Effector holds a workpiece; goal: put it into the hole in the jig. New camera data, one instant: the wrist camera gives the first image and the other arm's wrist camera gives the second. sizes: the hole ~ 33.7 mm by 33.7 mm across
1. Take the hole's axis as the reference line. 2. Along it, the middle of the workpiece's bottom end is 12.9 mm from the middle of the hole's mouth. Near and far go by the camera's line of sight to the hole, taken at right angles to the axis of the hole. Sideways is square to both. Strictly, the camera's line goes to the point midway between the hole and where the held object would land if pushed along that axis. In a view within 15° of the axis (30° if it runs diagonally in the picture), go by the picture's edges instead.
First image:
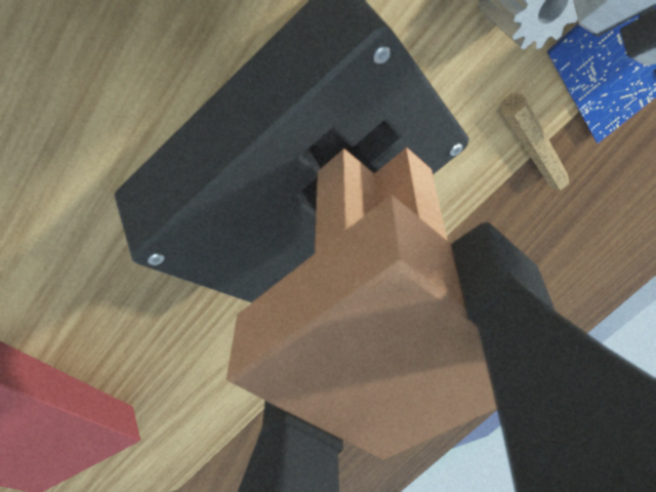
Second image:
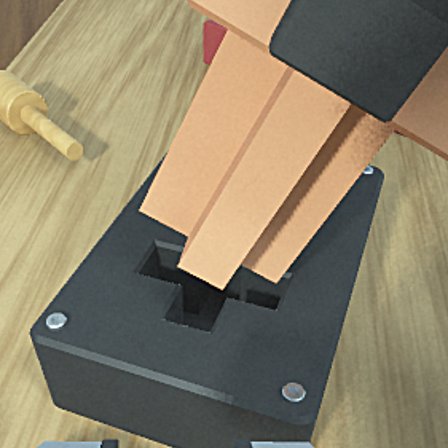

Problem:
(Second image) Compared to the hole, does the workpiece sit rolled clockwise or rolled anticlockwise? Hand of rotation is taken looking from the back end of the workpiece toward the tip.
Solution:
anticlockwise
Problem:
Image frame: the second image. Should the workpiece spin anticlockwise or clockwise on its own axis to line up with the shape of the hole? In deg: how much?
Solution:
clockwise, 9°
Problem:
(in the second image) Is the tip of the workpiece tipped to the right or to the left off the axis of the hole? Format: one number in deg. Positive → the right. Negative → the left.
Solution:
-26
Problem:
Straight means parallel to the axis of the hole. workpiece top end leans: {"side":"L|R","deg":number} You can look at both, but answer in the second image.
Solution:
{"side":"R","deg":26}
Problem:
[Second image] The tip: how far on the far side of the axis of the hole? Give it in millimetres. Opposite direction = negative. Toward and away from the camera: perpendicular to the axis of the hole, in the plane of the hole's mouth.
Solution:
-2.2
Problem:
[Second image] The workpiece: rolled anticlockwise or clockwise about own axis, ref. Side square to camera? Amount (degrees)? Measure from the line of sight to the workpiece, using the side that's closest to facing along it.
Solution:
anticlockwise, 8°
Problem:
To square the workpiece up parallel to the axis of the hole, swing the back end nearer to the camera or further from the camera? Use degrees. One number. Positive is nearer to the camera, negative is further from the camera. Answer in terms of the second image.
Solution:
5
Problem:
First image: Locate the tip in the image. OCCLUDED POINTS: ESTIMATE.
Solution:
x=373, y=194
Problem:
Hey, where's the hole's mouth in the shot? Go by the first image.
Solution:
x=348, y=169
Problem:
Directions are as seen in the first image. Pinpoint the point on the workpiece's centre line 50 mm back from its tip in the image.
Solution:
x=386, y=340
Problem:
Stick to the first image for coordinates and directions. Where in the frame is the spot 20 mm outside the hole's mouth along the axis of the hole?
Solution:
x=380, y=218
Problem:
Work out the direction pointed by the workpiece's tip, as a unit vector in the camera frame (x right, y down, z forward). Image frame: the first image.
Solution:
[0.02, -0.67, 0.74]
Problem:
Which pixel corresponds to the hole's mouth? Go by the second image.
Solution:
x=212, y=273
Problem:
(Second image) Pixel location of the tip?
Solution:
x=212, y=235
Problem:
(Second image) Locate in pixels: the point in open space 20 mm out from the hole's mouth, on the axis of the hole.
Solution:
x=214, y=202
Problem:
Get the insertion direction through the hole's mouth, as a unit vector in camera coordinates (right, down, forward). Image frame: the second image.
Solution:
[0.02, 0.67, 0.74]
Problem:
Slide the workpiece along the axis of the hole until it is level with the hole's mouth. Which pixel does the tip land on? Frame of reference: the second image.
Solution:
x=211, y=279
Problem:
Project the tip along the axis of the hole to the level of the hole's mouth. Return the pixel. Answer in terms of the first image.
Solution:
x=353, y=164
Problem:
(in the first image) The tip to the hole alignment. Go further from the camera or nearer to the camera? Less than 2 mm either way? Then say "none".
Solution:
none
